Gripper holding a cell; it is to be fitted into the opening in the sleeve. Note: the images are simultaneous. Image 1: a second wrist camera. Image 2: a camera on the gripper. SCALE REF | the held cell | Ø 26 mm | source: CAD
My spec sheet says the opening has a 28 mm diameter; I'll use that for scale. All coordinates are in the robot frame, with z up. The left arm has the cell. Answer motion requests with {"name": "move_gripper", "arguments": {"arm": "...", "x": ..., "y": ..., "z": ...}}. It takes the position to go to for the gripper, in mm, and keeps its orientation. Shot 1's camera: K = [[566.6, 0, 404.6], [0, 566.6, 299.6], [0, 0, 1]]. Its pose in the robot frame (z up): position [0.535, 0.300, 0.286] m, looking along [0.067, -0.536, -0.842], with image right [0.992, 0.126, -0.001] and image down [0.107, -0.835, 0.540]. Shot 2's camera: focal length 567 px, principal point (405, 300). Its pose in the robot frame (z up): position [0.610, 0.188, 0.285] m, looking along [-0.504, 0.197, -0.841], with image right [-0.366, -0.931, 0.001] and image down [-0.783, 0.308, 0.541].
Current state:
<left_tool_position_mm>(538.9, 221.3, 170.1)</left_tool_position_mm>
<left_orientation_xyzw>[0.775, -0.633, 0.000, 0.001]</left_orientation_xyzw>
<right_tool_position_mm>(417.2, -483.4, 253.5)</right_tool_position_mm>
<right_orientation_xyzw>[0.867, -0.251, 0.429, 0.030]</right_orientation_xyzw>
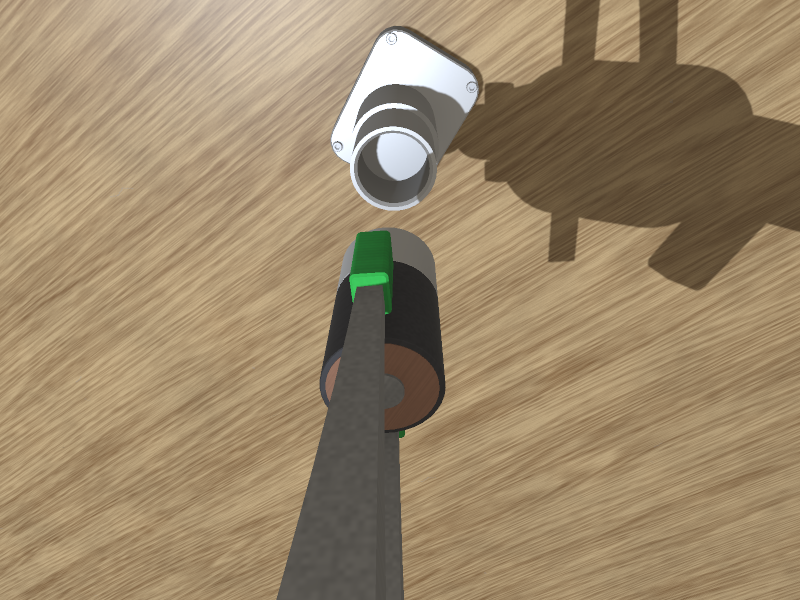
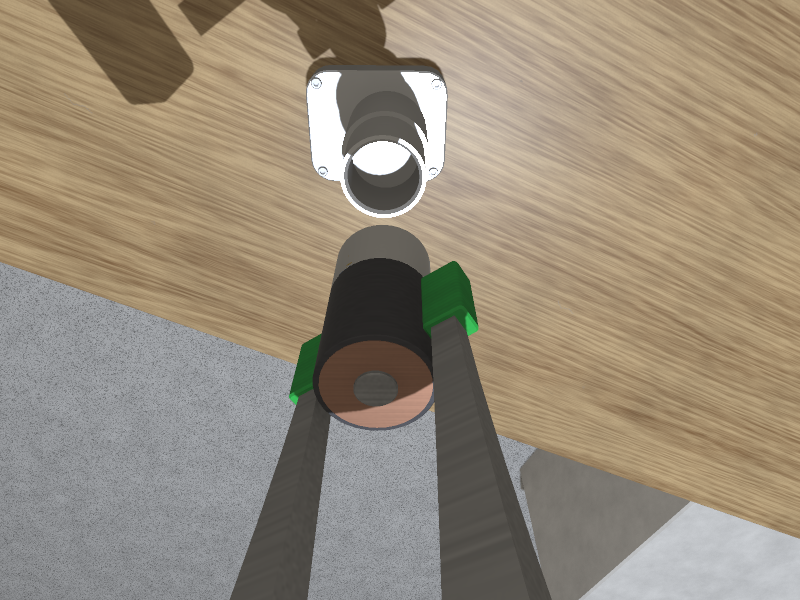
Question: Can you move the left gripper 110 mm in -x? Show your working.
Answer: Now at (538.9, 221.3, 170.1)
Move by (-110.0, 0.0, 0.0)
x: 538.9 - 110.0 = 428.9
y: 221.3 + 0.0 = 221.3
z: 170.1 + 0.0 = 170.1
=> {"name": "move_gripper", "arguments": {"arm": "left", "x": 428.9, "y": 221.3, "z": 170.1}}
